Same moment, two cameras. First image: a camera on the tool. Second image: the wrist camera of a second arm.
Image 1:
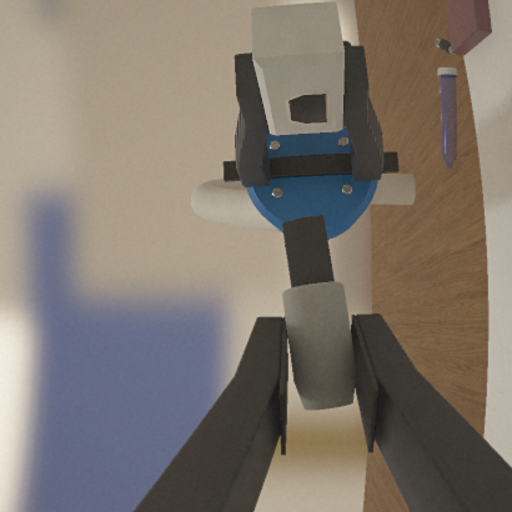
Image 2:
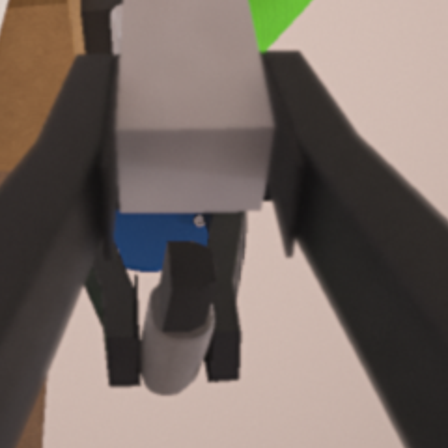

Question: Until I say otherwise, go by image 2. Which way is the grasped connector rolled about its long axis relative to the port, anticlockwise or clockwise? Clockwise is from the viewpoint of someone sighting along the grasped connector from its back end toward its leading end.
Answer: clockwise
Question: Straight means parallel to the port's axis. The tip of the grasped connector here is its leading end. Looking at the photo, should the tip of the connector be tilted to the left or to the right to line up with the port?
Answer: To the left.
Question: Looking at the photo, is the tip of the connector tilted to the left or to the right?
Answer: To the right.
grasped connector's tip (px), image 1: [302, 225]
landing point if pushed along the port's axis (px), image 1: [295, 108]
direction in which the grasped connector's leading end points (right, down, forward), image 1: [-0.13, -0.98, 0.16]
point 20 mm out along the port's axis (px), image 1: [313, 183]
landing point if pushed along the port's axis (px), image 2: [200, 150]
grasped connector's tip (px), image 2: [192, 264]
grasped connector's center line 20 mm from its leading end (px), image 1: [316, 317]
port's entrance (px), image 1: [308, 109]
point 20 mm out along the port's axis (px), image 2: [178, 234]
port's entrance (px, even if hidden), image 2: [181, 155]
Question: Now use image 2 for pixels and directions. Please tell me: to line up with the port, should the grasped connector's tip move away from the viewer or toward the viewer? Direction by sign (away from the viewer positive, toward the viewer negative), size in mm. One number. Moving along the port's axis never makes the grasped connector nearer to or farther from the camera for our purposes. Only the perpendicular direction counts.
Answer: -1
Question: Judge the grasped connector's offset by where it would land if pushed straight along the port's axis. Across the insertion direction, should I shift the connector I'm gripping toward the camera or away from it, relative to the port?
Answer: I should shift it toward the camera.
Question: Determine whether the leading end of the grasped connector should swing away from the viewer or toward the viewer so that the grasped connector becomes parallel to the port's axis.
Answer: toward
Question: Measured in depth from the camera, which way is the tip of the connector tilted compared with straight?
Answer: Away from the camera
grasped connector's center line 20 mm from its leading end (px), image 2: [177, 326]
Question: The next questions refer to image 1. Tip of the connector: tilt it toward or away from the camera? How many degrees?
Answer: Away, 5°
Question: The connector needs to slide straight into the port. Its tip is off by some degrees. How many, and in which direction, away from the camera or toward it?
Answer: 5 degrees, toward the camera.
